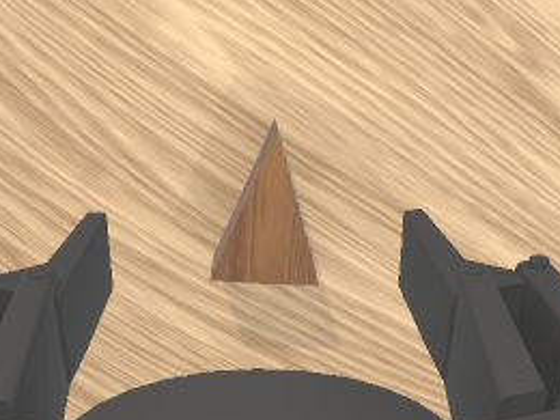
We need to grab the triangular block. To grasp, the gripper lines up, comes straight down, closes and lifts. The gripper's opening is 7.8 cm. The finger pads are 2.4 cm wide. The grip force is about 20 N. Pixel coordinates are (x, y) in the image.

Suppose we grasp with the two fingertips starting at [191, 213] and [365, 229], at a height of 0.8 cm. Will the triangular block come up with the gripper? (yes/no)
yes
